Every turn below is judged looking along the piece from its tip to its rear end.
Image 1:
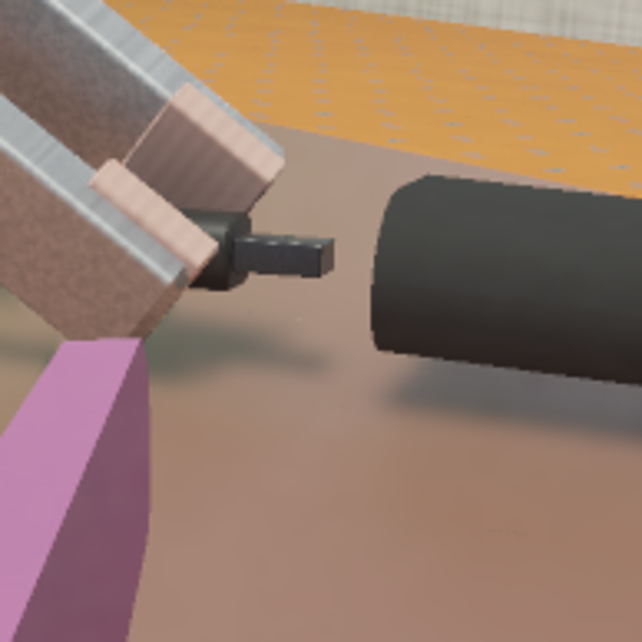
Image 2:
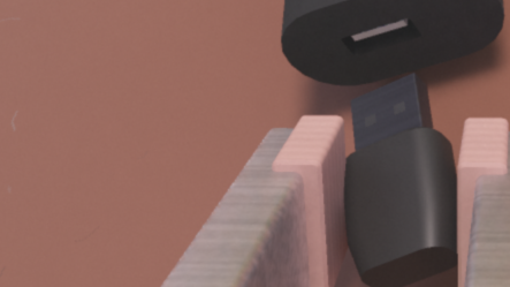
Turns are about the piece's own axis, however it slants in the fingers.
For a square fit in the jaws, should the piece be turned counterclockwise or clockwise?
Counterclockwise
